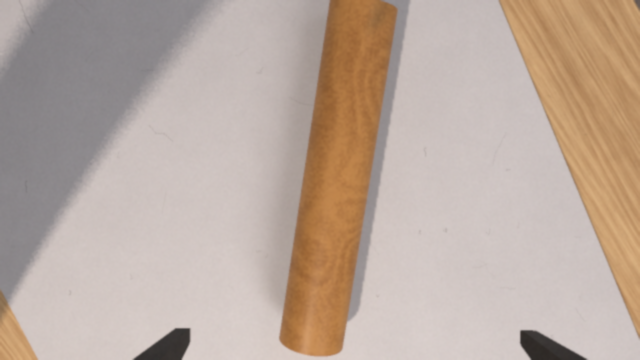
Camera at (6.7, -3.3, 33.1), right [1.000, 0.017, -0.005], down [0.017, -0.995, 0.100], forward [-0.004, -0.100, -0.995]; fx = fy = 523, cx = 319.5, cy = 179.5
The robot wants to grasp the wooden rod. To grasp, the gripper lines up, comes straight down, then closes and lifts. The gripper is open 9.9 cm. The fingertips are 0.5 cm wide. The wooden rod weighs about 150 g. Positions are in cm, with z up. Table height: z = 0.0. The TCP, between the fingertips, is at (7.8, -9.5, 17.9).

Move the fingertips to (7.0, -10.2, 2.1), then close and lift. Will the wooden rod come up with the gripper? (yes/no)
yes

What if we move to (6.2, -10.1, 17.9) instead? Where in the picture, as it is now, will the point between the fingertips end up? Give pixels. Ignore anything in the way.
(302, 353)

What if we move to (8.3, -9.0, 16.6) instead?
(371, 303)

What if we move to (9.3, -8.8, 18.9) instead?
(412, 327)

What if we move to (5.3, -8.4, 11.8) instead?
(287, 249)

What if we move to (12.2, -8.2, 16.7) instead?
(491, 281)

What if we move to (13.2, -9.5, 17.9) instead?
(534, 338)

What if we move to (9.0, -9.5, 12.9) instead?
(378, 286)

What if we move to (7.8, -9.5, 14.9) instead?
(349, 302)
